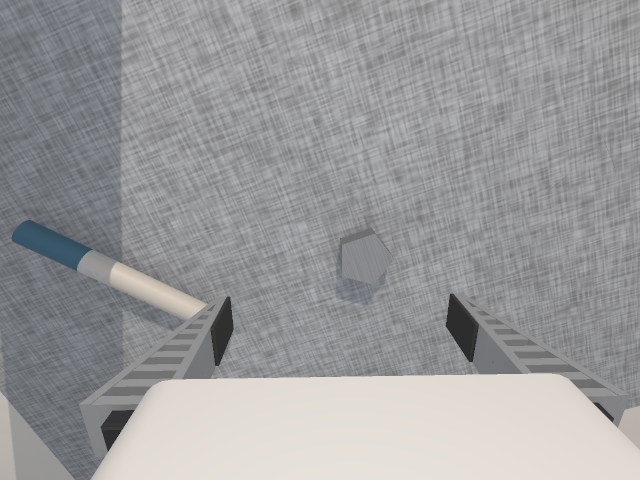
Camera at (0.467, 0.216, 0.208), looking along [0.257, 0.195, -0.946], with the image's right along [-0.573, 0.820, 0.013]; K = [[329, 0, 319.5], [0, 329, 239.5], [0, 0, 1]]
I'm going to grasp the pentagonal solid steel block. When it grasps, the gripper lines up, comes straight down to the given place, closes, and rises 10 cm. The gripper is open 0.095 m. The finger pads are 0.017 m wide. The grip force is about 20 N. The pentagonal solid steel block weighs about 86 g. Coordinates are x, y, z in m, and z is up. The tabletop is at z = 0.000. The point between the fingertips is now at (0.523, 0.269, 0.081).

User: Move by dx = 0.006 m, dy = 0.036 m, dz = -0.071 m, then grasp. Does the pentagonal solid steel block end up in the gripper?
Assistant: No
